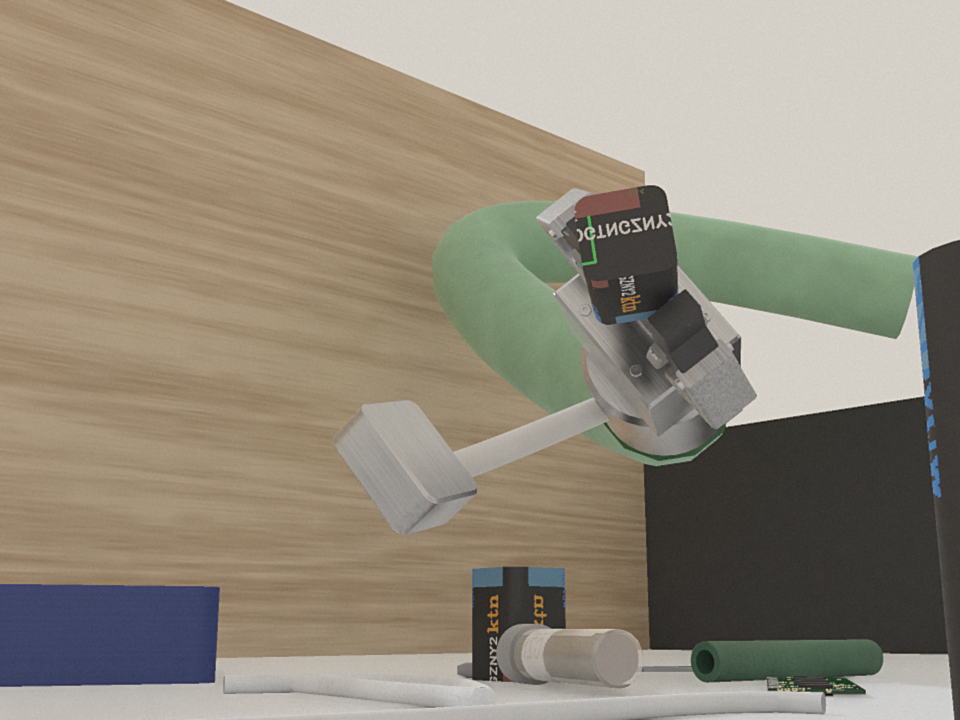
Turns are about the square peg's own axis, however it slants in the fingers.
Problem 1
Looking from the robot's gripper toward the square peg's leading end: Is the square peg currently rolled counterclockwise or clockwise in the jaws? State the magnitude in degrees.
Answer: Counterclockwise, 30°
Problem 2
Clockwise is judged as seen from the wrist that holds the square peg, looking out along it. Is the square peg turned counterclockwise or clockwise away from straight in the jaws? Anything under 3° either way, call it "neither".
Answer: Counterclockwise
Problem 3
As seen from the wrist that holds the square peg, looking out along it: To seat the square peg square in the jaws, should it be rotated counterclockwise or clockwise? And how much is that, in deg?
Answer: Clockwise, 30°
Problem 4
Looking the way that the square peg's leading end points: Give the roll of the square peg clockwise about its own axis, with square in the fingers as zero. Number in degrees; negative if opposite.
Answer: -30
